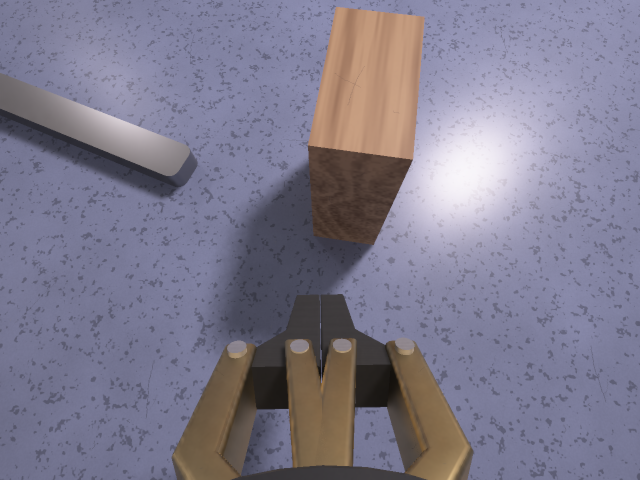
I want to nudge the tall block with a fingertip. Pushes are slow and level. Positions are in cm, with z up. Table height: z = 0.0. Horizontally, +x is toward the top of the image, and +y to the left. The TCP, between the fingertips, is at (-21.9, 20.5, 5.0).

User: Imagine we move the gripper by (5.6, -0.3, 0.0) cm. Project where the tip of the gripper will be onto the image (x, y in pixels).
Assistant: (327, 163)

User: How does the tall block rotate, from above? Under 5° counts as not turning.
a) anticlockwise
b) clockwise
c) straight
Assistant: b
